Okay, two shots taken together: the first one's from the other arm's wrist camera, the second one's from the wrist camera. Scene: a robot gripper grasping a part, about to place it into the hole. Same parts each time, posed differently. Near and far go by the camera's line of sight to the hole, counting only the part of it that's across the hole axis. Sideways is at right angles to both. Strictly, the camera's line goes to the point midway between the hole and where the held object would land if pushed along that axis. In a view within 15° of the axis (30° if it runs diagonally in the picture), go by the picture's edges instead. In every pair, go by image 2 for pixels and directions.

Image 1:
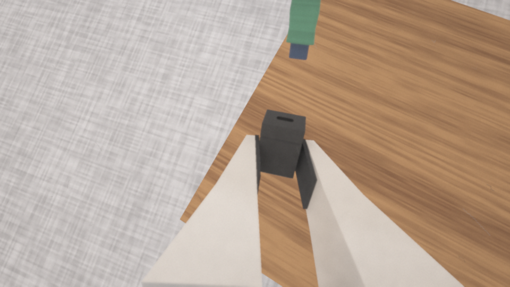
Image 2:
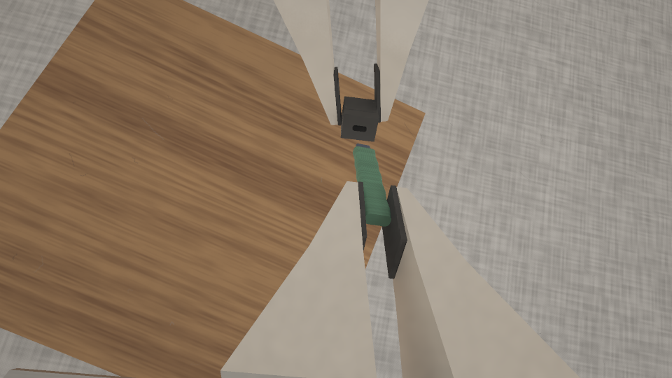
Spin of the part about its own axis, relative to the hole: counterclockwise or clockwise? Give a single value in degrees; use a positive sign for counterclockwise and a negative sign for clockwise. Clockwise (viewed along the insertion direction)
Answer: -6
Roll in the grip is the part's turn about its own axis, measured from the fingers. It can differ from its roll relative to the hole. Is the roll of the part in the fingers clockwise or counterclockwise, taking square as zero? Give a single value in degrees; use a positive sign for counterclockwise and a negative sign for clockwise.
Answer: -6
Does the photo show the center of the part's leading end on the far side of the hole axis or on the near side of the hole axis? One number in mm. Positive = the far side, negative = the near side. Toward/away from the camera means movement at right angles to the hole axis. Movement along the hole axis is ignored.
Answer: -3.5
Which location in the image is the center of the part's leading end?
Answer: (362, 146)

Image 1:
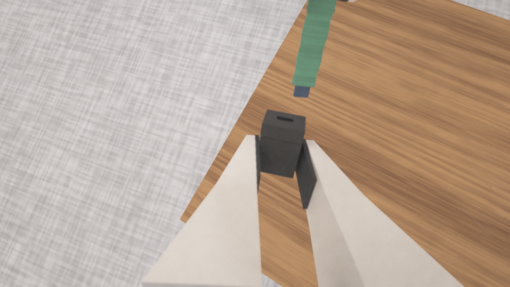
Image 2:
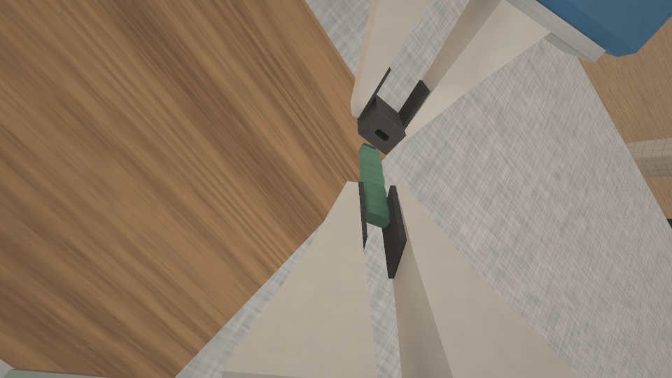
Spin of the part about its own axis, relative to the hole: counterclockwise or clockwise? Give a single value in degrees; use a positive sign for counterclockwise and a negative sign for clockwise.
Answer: 15
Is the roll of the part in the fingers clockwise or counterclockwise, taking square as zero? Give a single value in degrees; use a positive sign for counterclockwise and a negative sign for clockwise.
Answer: -17
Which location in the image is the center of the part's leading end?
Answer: (368, 146)

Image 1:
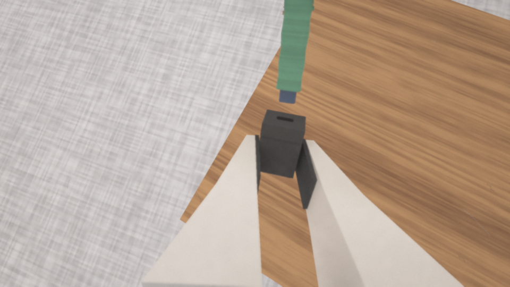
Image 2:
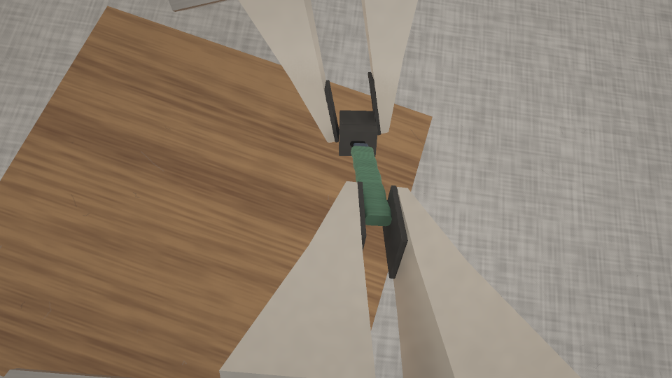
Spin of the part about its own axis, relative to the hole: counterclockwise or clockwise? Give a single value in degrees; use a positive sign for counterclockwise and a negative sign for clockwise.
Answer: -6
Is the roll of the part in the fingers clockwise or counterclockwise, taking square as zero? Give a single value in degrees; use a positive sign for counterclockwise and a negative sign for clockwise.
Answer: 0
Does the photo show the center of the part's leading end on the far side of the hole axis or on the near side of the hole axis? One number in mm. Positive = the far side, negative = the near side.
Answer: -3.7
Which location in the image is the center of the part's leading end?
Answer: (360, 145)

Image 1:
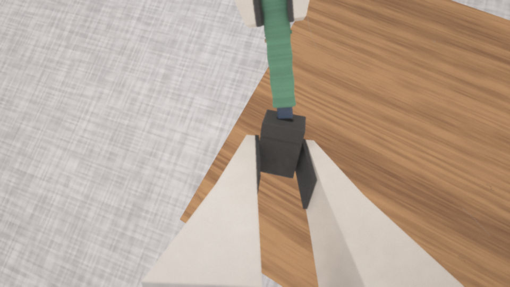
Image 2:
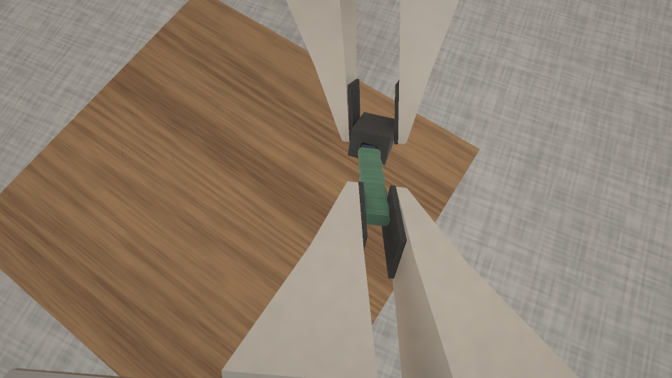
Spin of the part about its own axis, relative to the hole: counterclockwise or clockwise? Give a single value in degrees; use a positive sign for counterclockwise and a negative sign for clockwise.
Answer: 0
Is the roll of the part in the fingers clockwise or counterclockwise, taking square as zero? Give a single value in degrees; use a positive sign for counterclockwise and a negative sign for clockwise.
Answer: 0
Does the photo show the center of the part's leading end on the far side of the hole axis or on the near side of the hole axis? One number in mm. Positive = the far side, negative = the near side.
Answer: -0.4
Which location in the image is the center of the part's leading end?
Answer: (368, 147)

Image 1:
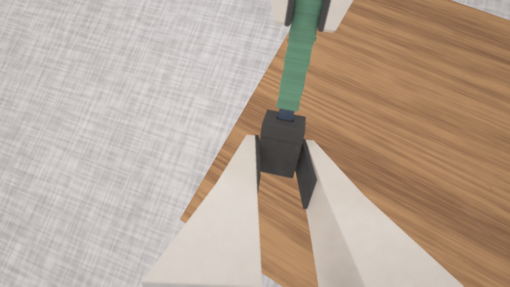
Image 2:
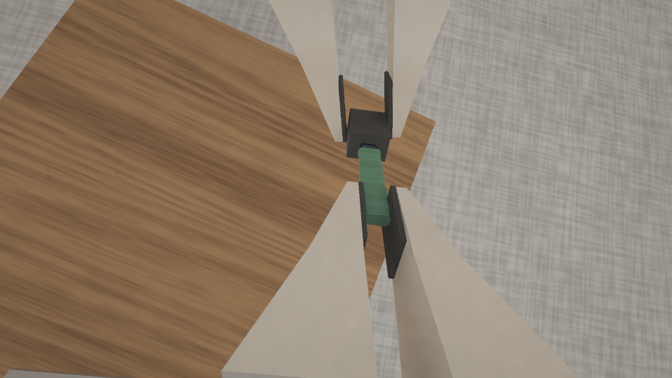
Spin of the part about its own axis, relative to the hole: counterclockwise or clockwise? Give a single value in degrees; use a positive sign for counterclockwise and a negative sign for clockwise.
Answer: 0
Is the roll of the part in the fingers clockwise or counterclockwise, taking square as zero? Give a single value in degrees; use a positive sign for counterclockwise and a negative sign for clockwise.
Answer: 0
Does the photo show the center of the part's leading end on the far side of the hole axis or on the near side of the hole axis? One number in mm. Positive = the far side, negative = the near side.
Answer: 0.0
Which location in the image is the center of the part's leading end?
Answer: (368, 147)

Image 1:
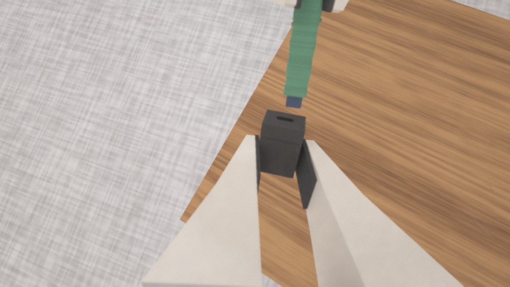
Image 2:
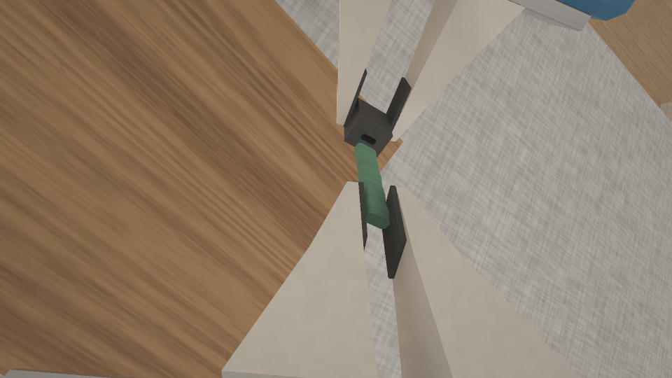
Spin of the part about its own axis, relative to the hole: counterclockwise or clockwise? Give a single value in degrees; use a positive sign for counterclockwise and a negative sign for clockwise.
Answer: -1
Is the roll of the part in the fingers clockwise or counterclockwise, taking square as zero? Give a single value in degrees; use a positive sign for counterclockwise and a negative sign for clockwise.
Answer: -25
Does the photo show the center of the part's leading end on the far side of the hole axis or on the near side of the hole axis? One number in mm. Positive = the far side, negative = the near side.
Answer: -0.7
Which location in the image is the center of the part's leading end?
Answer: (364, 144)
